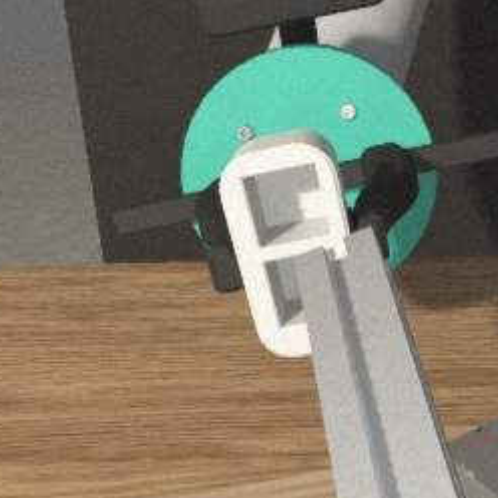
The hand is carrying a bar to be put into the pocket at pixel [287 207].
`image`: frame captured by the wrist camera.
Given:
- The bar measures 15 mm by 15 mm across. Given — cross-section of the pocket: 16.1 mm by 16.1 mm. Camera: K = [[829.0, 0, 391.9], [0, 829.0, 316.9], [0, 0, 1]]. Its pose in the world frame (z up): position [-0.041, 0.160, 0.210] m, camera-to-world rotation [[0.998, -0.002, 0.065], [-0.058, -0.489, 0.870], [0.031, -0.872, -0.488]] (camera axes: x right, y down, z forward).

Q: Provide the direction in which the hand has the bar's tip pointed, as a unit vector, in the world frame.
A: [-0.14, 0.97, 0.18]
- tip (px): (346, 271)
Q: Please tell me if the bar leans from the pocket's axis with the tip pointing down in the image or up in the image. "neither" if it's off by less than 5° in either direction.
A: up
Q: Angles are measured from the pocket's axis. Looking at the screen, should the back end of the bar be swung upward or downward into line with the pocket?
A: upward
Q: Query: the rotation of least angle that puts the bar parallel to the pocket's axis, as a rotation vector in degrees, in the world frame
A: [-20, -1, -8]
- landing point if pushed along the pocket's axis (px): (345, 229)
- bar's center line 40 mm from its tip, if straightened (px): (349, 354)
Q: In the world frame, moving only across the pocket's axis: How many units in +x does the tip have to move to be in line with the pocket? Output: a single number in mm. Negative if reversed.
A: -12.7
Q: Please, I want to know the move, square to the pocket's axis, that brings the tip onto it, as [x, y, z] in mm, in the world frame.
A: [-12.7, 0.8, 4.8]
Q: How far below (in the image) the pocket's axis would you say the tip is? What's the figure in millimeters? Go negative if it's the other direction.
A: 5.2
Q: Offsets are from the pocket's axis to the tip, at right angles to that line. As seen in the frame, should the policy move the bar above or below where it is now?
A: Above
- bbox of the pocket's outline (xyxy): [241, 163, 331, 249]
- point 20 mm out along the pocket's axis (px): (281, 229)
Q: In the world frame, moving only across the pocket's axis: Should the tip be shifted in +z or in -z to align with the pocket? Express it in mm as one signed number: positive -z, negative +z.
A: -4.8
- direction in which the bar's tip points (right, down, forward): [-0.19, -0.64, 0.75]
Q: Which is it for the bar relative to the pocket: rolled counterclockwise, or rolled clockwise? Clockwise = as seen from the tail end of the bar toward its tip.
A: counterclockwise
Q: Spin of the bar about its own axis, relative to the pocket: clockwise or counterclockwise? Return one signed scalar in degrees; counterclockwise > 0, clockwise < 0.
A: 10
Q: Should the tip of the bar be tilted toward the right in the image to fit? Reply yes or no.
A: yes
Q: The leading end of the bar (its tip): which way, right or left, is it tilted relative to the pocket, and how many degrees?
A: Left, 8°
